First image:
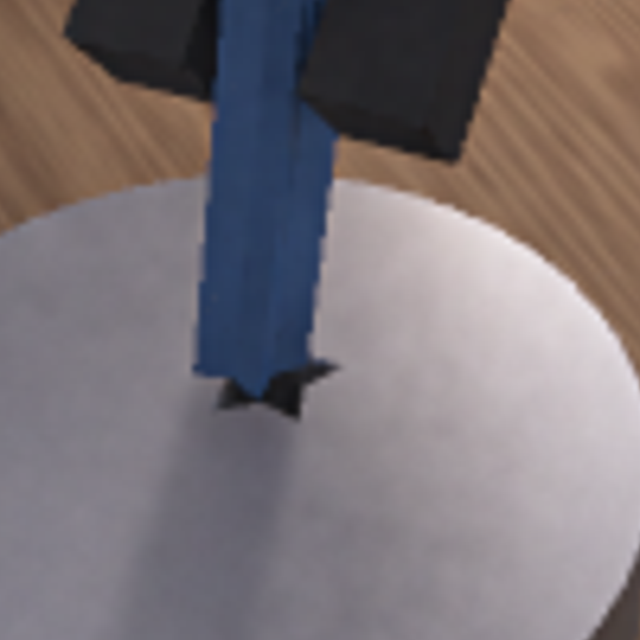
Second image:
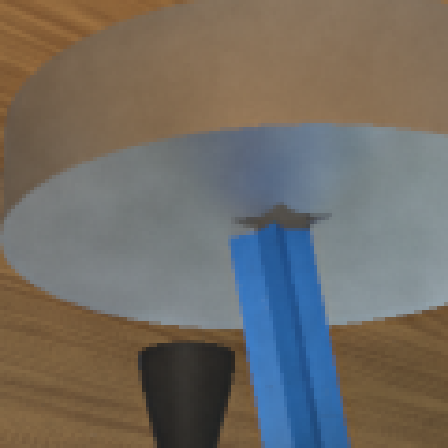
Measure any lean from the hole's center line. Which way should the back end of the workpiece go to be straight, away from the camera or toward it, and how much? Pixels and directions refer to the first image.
Away from the camera, 3 degrees.

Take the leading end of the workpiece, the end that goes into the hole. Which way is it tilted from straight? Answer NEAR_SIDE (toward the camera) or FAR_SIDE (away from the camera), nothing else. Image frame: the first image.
FAR_SIDE

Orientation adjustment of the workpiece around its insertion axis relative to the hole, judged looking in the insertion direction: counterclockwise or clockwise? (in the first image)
counterclockwise

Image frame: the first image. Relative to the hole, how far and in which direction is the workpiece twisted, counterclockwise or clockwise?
It's twisted 12° clockwise.

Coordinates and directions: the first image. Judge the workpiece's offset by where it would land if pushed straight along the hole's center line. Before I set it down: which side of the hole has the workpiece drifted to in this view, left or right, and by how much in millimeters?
Left, 2 millimeters

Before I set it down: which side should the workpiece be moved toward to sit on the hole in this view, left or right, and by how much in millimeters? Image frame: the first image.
Right, 2 millimeters

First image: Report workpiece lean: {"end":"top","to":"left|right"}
{"end":"top","to":"right"}

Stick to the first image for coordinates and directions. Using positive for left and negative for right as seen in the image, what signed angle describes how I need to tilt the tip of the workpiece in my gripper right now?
-8°
